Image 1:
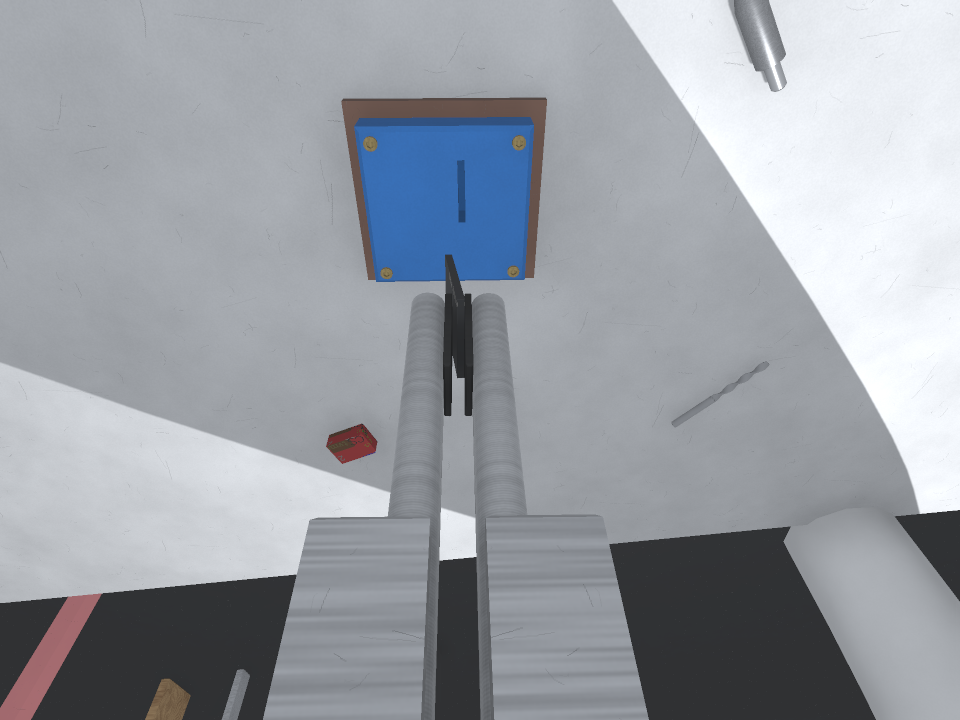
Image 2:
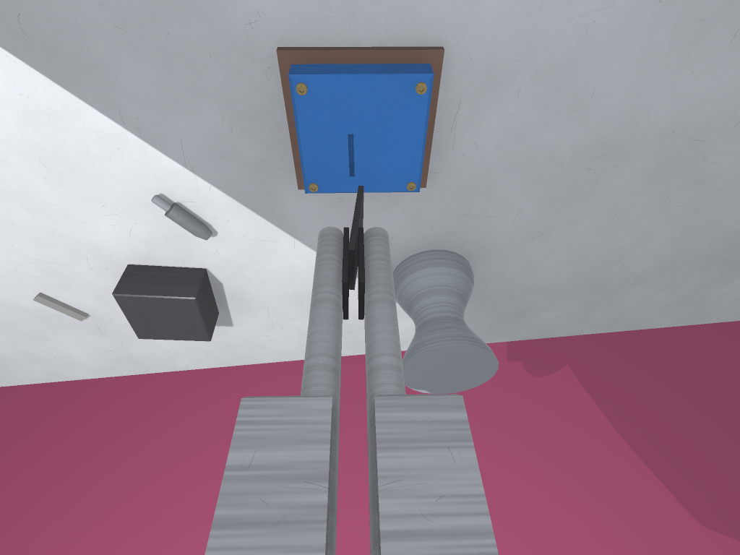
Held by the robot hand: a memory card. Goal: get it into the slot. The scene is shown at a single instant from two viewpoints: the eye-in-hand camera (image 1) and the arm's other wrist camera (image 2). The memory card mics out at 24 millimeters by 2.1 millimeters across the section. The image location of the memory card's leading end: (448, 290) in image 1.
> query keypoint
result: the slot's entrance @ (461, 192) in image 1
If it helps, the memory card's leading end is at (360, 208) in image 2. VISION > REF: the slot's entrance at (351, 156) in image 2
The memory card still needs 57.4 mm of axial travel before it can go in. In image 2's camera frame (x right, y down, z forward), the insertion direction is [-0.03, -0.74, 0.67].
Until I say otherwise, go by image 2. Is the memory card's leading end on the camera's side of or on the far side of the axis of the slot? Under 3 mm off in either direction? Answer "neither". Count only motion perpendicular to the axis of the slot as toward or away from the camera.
Camera's side

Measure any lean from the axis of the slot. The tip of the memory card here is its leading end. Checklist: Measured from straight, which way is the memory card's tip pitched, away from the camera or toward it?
The tip is pitched 6° toward the camera.

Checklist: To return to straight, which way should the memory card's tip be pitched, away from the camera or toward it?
The tip should be pitched 6° away from the camera.

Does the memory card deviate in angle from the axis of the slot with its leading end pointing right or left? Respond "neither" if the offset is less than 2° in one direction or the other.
Right

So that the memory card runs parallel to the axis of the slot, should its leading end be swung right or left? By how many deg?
Left, 7°

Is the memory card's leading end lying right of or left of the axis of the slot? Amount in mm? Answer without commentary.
Right, 4.2 mm

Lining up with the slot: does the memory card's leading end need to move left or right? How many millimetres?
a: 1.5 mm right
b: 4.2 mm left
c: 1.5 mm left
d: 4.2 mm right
b
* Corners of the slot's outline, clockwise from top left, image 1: (457, 160), (464, 160), (465, 222), (458, 222)
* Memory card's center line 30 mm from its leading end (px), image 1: (460, 337)
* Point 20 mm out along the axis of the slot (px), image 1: (461, 212)
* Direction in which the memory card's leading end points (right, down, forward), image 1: [-0.15, -0.53, 0.84]
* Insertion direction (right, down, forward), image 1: [-0.03, -0.62, 0.79]
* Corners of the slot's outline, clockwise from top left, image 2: (347, 134), (353, 134), (354, 176), (349, 176)
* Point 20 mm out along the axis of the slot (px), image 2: (351, 178)
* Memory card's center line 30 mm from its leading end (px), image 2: (352, 266)
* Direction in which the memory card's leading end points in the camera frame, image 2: [0.09, -0.80, 0.59]
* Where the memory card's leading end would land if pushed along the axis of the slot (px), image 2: (359, 137)
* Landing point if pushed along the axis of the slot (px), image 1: (451, 218)

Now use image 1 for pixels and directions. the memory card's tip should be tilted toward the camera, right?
yes

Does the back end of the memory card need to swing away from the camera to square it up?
Yes

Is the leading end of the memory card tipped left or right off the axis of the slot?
Left

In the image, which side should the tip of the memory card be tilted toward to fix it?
Right
